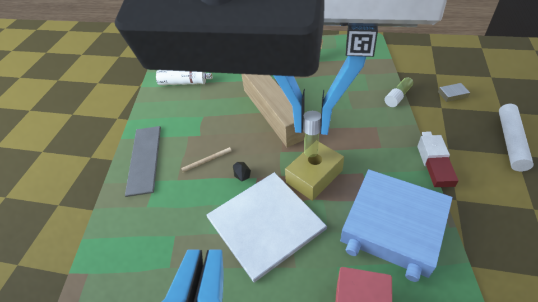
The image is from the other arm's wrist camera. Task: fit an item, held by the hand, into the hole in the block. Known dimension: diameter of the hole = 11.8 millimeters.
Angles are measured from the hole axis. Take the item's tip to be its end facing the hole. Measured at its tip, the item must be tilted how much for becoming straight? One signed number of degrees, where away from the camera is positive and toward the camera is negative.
+7°
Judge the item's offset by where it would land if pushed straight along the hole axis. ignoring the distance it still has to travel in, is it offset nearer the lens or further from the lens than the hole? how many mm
further from the lens, 2 mm
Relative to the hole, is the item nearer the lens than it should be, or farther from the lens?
Farther
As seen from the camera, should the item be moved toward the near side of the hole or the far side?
near
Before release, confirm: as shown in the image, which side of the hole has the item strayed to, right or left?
Left
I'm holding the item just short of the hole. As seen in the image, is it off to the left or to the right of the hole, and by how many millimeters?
To the left, 3 mm
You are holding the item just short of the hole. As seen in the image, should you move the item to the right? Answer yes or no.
Yes
